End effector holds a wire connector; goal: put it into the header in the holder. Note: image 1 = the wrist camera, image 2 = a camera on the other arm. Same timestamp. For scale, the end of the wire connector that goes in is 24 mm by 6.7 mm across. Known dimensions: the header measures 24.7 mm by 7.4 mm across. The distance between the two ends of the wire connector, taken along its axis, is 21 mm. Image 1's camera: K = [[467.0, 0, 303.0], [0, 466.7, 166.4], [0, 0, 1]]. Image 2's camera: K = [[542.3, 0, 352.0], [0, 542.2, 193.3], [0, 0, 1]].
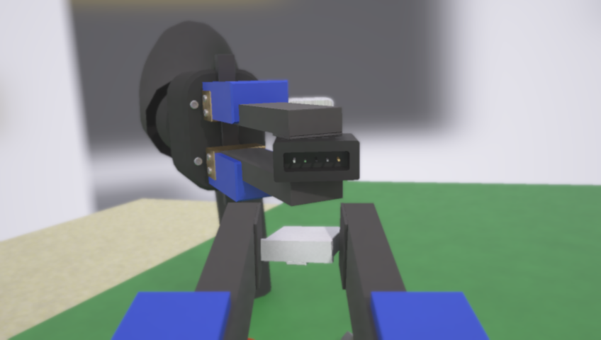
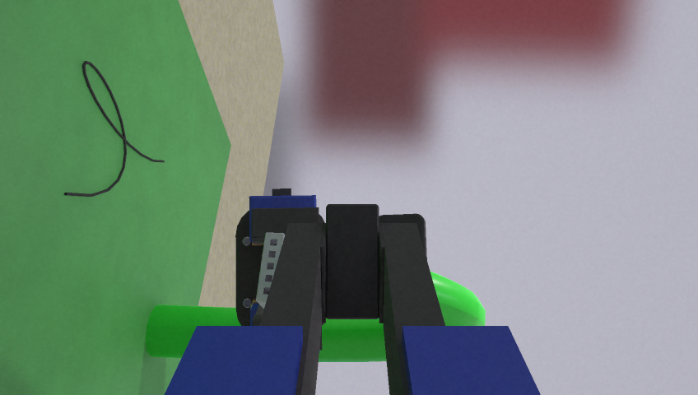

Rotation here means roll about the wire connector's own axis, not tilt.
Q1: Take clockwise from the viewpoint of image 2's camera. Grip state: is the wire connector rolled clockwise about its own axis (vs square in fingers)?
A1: yes
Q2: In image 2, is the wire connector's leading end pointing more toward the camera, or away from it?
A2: toward
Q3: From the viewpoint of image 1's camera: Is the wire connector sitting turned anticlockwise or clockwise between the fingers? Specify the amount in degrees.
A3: 4.3° anticlockwise
